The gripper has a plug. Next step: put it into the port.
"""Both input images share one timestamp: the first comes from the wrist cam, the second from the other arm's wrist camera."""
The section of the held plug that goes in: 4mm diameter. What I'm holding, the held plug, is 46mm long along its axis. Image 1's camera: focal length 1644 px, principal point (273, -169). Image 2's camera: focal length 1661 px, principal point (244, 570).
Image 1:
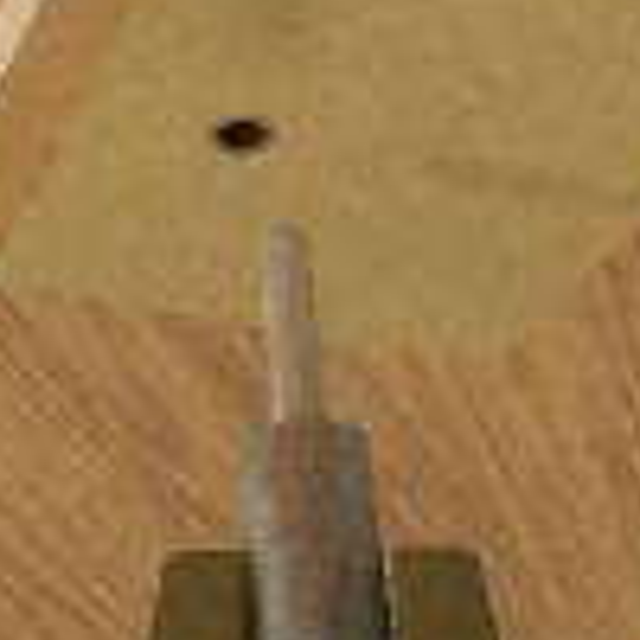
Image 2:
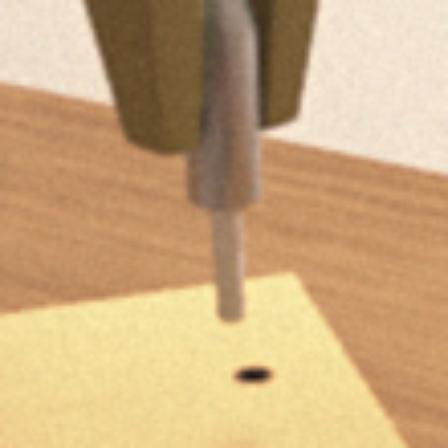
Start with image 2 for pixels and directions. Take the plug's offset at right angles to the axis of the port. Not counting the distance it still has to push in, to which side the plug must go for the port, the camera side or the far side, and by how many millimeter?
To the far side, 1.6 mm.

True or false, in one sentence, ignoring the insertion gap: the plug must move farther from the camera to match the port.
True, it must move farther from the camera.

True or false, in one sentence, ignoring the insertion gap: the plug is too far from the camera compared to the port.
False, it is not too far from the camera.

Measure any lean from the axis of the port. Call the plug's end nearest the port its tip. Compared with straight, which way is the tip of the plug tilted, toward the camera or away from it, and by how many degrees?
Away from the camera, 4°

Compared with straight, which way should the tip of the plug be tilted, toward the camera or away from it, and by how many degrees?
Toward the camera, 4°

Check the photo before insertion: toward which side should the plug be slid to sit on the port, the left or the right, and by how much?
The right, 2.5 mm

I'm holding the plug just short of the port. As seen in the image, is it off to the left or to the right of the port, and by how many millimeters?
To the left, 2.5 mm
